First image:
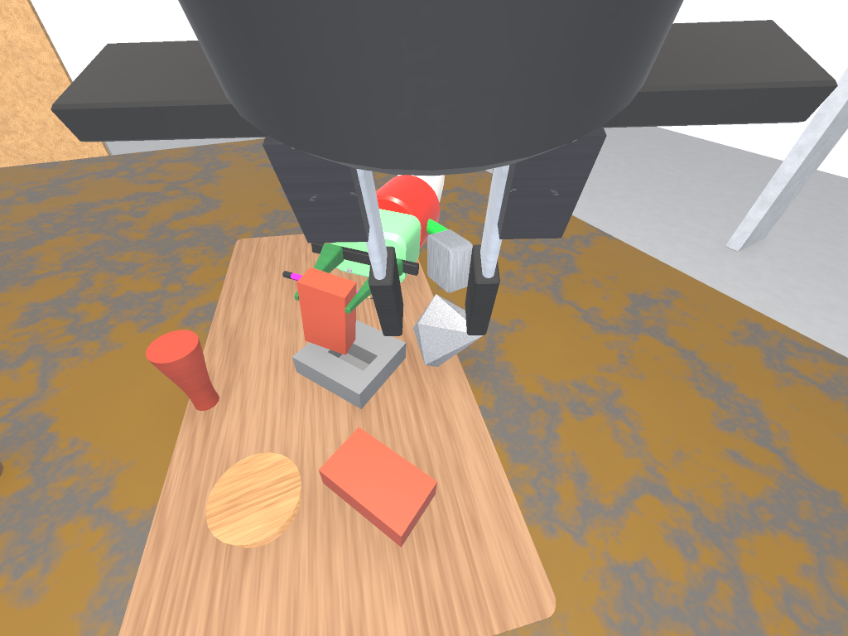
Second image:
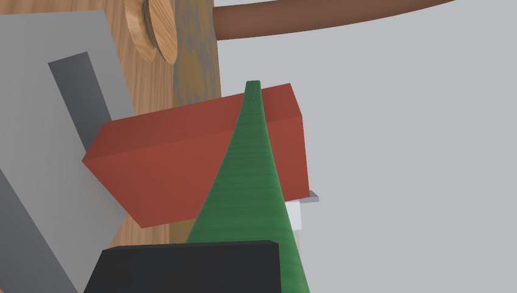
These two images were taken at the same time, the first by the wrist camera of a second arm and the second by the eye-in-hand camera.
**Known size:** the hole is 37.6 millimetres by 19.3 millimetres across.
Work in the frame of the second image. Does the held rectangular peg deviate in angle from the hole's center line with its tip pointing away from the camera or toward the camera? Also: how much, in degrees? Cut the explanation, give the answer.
away, 3 degrees
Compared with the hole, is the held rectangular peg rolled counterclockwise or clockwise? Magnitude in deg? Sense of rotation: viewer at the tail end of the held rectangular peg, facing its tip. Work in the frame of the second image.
counterclockwise, 13 degrees
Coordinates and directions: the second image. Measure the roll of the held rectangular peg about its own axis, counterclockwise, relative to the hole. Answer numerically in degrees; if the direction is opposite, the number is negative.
13
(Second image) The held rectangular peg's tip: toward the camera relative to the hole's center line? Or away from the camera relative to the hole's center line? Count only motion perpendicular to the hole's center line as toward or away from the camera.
away
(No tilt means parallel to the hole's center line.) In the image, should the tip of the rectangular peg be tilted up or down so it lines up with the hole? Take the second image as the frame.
up
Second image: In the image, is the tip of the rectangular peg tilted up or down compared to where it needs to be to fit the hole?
down
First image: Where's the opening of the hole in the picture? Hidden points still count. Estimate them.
(352, 353)
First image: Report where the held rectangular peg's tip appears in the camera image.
(330, 339)
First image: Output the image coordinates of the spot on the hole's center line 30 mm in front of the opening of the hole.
(349, 327)
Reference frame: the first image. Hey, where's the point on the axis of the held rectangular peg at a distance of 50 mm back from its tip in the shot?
(328, 297)
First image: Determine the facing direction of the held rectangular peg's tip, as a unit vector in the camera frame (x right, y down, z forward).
[-0.15, 0.69, 0.71]
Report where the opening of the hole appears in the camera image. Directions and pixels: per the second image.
(93, 116)
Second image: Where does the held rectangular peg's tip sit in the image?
(123, 178)
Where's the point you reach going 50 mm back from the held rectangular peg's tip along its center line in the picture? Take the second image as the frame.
(258, 151)
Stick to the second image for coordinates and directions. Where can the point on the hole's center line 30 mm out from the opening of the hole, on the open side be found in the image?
(185, 109)
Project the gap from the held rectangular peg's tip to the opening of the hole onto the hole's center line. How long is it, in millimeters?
3 mm
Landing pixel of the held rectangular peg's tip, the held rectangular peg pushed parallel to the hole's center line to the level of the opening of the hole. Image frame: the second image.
(116, 178)
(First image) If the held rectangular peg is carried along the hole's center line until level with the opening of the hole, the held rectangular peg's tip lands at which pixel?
(331, 342)
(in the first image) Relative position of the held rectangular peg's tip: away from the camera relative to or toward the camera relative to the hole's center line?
away
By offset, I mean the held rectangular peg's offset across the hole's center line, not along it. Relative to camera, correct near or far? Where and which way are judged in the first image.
Near
